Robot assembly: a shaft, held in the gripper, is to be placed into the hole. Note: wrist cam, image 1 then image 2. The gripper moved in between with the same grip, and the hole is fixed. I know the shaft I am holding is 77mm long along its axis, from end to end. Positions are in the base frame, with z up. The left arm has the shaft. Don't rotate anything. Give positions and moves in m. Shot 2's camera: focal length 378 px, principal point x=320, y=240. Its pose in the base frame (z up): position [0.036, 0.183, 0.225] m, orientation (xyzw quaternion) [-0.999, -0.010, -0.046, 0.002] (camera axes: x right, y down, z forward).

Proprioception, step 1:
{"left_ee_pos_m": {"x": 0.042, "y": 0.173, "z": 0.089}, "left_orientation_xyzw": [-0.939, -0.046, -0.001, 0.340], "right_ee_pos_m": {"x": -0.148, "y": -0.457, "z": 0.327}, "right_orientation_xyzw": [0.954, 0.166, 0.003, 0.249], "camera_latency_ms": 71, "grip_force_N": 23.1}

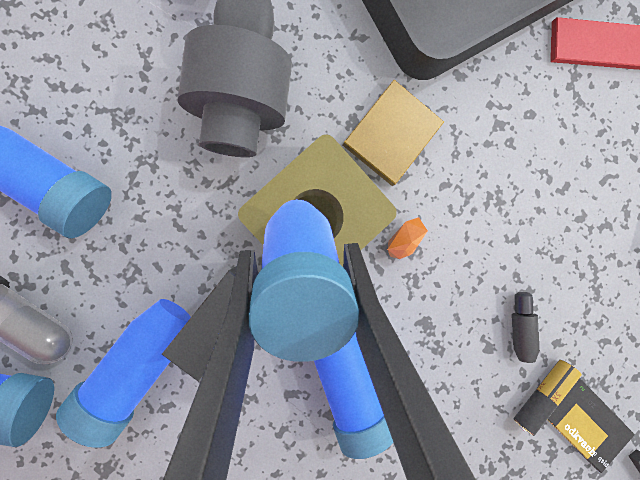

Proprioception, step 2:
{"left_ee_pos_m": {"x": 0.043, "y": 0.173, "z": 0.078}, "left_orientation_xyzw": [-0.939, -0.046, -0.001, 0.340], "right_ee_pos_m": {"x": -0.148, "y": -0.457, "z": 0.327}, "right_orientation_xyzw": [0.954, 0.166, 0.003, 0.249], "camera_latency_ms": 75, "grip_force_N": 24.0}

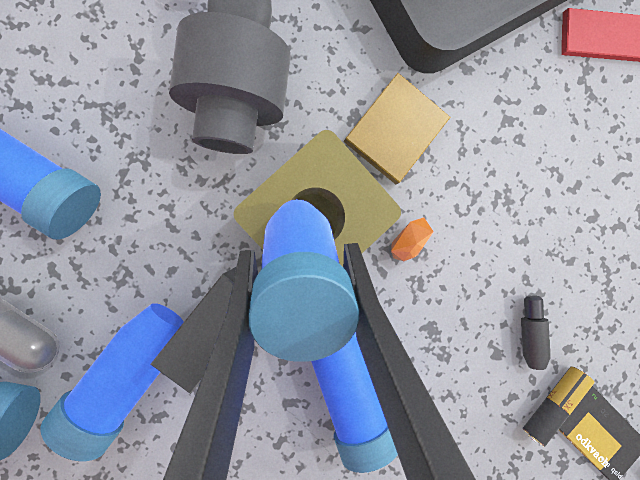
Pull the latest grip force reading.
24.0 N
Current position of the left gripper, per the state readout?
{"x": 0.043, "y": 0.173, "z": 0.078}
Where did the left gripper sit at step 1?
{"x": 0.042, "y": 0.173, "z": 0.089}
